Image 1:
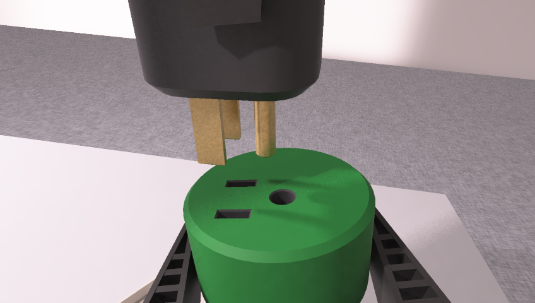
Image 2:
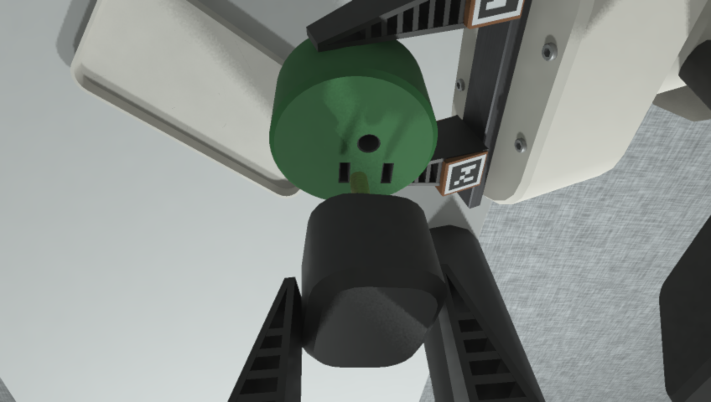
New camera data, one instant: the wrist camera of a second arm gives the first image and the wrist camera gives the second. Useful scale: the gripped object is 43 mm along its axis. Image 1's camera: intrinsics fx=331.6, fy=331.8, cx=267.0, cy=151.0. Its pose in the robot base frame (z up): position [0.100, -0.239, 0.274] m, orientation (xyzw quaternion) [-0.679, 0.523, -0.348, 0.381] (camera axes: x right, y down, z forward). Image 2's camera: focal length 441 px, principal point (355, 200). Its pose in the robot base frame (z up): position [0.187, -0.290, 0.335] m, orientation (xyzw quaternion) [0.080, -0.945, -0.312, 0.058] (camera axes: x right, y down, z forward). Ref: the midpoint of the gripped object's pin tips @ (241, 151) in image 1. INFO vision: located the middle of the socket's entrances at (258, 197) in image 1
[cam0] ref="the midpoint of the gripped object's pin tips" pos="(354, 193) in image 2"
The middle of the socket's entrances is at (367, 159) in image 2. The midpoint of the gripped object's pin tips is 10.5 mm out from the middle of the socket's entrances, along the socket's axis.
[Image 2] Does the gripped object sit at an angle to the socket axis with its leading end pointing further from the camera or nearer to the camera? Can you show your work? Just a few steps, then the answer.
Leading end at (354, 193)
30 mm back along its center line: (366, 280)
If it were straight, that would be at (360, 285)
The difference has a component of 3.8 px nearer to the camera
At about 2.5 px/mm, that's 3.8 / 2.5 = 1.5 mm
Its tail end leans asin(1.5 / 30) = 3° that way, so its leading end points further from the camera
=> Further
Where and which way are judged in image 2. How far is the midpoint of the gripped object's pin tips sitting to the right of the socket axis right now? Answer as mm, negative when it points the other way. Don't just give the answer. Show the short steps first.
Leading end at (354, 193), socket at (367, 159)
Gap along the axis ≈ 10.5 mm
Pushed straight in, it lands at (352, 168)
Its miss has a component of 14.9 px to the left
Scale that way ≈ 3.44 px/mm
Offset = 14.9 / 3.44 = 4.3 mm
=> -4.3
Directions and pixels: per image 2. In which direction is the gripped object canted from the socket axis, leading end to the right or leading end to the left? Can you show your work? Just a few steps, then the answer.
Leading end at (354, 193)
30 mm back along its center line: (366, 280)
If it were straight, that would be at (360, 285)
The difference has a component of 6.0 px to the right
At about 4.39 px/mm, that's 6.0 / 4.39 = 1.4 mm
Its tail end leans asin(1.4 / 30) = 3° that way, so its leading end points to the left
=> Left
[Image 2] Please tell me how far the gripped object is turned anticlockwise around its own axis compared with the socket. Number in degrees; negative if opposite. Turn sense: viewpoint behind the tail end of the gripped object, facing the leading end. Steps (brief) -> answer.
Across its leading end, its midline runs from (329, 191) to (379, 195)
Matched to the socket, that would run from (328, 194) to (379, 193)
So it's rolled about 7° clockwise
=> -7
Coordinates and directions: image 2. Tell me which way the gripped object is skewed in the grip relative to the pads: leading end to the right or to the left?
Left
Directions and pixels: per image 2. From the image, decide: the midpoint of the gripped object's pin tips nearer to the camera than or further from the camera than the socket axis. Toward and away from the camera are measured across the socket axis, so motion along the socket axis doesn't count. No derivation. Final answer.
Further
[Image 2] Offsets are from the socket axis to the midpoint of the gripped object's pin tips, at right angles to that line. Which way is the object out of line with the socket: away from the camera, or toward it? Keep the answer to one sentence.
It is out of line away from the camera.
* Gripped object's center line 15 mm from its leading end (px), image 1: (237, 91)
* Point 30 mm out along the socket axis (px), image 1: (245, 74)
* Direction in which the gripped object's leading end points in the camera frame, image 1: [0.02, 0.87, 0.49]
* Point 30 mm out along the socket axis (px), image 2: (375, 240)
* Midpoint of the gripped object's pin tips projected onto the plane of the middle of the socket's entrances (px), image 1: (246, 188)
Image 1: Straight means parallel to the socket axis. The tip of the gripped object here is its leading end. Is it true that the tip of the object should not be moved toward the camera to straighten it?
No
